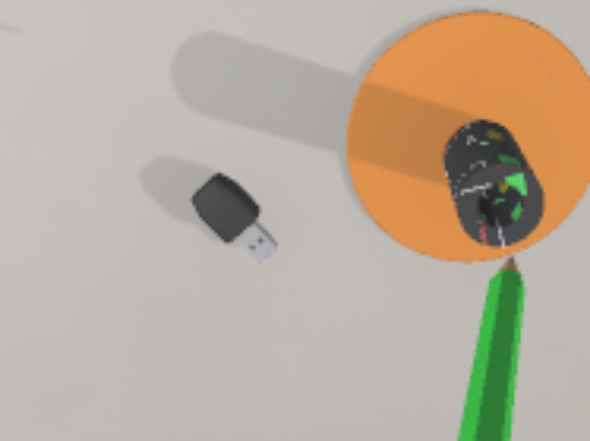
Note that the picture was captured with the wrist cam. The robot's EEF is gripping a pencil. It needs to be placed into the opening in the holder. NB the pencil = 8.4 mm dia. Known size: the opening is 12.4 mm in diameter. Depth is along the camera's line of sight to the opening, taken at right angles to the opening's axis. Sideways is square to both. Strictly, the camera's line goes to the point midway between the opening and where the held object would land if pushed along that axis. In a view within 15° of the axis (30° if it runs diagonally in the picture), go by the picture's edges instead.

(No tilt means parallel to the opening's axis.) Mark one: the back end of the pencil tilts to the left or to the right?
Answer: left
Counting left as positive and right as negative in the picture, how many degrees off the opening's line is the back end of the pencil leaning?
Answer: 9°
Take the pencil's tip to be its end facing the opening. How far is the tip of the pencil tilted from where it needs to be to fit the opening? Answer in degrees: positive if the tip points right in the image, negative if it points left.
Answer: +9°
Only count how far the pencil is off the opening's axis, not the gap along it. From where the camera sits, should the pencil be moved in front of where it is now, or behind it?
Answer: in front
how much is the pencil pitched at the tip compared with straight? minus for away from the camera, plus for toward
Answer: -7°
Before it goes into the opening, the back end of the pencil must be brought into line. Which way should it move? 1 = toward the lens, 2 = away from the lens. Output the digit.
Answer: 2
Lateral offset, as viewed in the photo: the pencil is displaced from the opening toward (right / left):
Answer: Left
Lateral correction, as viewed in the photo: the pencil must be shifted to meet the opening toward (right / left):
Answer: Right
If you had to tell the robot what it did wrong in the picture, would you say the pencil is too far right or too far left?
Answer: I'd say it's too far left.
